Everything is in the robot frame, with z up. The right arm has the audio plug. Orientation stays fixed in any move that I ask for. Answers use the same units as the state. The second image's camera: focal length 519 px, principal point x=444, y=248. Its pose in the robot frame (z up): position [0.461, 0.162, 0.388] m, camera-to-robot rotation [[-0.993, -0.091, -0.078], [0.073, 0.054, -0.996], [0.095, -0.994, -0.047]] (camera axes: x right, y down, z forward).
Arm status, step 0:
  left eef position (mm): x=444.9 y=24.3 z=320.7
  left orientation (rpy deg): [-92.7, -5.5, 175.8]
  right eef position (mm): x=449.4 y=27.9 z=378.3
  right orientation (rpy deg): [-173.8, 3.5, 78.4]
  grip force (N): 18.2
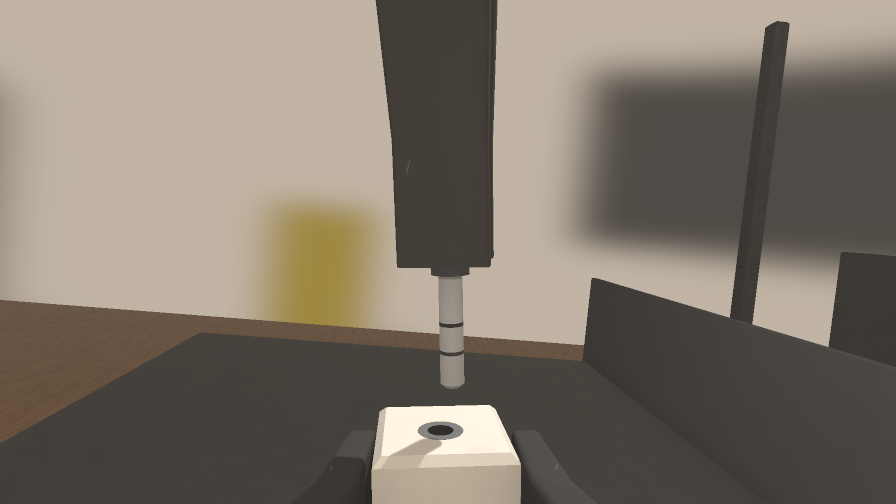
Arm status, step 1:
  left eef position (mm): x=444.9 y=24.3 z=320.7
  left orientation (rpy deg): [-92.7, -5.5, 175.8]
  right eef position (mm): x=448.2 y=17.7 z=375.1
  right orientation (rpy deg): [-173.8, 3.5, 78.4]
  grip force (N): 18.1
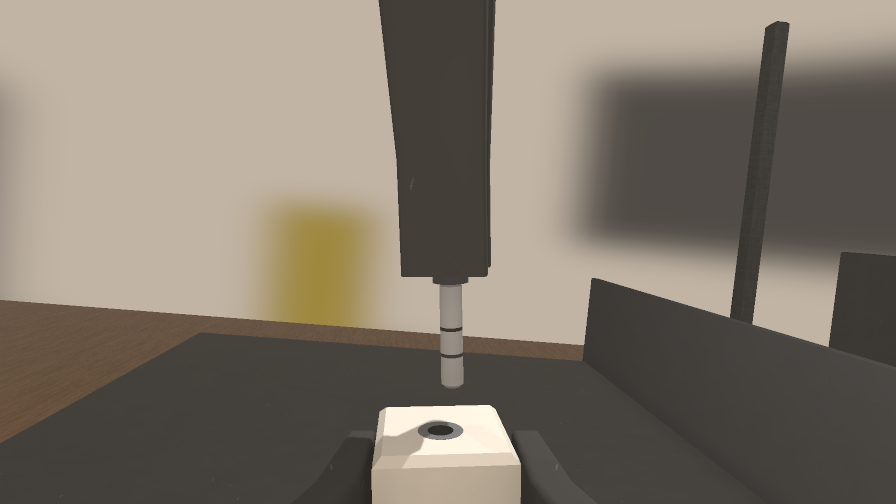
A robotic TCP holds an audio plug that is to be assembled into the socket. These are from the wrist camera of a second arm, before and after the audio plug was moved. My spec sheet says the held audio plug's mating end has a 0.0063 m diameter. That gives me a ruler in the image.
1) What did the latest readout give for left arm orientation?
[-92.7, -5.5, 175.8]
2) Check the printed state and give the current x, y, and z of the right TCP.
x=448.2 y=17.7 z=375.1
